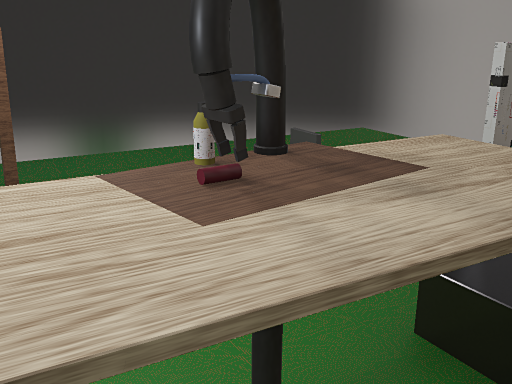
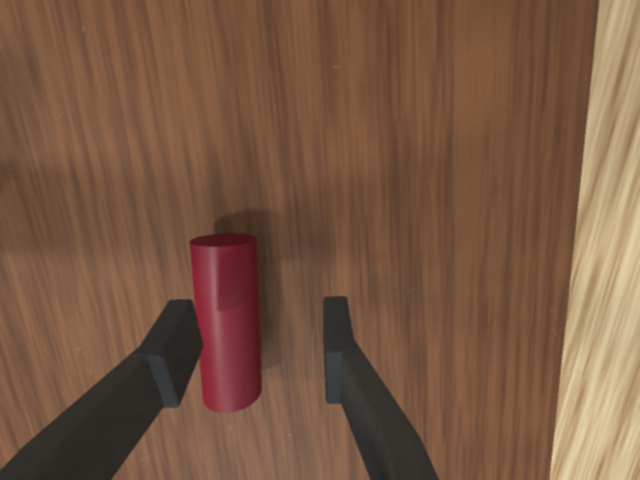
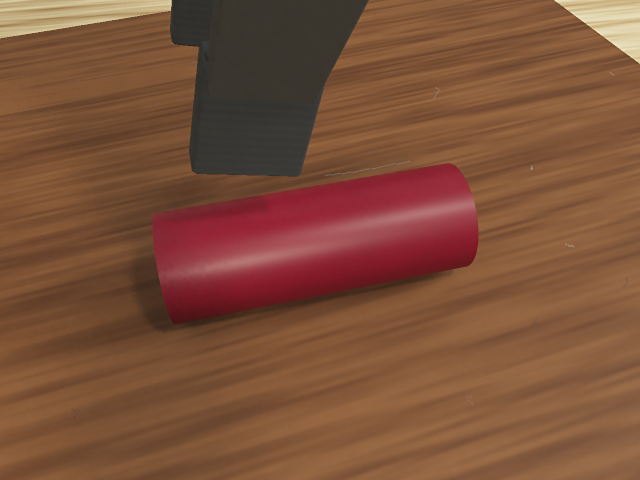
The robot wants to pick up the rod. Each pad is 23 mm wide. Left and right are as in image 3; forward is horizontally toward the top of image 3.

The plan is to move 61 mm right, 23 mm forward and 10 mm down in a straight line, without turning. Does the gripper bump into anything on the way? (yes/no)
no
